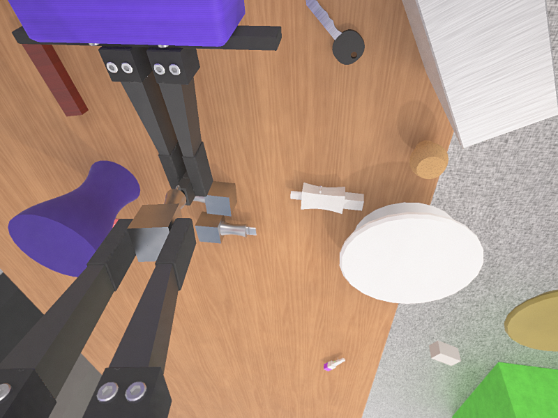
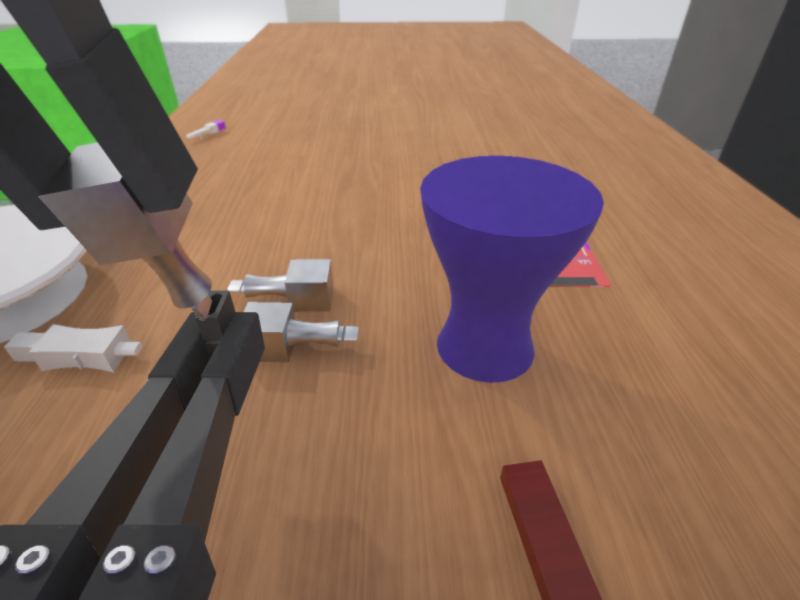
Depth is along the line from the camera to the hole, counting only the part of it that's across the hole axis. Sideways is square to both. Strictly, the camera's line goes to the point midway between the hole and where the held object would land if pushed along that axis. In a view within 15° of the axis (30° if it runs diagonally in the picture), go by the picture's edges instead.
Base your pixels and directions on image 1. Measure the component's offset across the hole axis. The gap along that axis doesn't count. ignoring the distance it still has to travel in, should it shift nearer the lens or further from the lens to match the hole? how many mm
further from the lens, 4.7 mm
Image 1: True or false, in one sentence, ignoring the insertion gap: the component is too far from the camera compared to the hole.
False, it is not too far from the camera.
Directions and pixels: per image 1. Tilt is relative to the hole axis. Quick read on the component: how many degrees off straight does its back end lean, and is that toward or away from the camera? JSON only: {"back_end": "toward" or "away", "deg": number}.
{"back_end": "toward", "deg": 13.0}
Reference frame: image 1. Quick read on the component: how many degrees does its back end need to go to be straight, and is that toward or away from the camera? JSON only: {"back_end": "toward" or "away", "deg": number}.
{"back_end": "away", "deg": 13.0}
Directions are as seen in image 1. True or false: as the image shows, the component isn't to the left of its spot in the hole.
False
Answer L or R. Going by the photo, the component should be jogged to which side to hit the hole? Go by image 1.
R
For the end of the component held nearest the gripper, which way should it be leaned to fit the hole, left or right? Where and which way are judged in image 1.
left
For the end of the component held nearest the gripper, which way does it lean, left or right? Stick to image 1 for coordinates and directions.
right
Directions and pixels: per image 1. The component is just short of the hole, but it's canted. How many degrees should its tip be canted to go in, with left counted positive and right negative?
-3.1°
